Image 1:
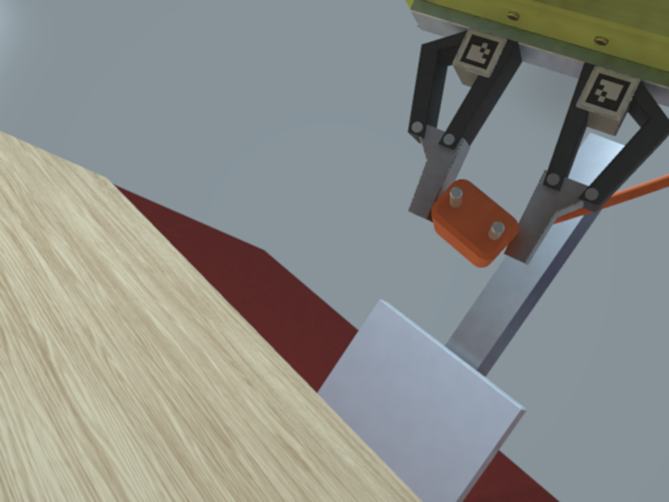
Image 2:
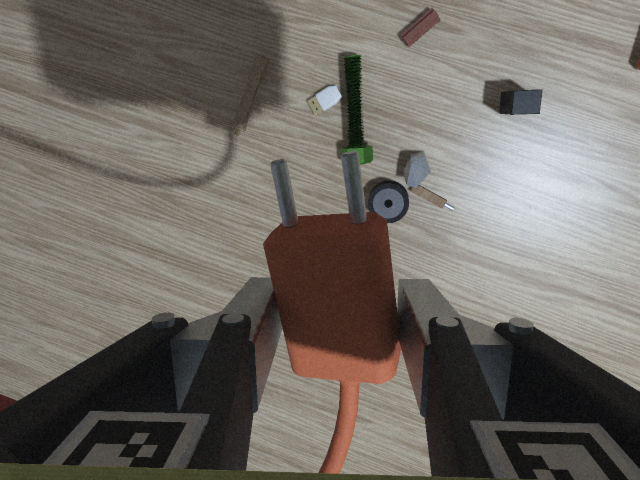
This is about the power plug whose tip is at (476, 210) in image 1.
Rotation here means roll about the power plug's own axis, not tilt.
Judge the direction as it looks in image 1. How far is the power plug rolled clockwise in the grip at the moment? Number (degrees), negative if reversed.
+15
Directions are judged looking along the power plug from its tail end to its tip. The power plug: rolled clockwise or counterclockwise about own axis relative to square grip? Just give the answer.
counterclockwise
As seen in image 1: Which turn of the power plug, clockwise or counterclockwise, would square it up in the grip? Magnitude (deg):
15° counterclockwise
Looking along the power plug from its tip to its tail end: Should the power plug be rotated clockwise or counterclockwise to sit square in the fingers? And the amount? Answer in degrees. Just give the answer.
15° counterclockwise
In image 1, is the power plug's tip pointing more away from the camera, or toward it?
toward
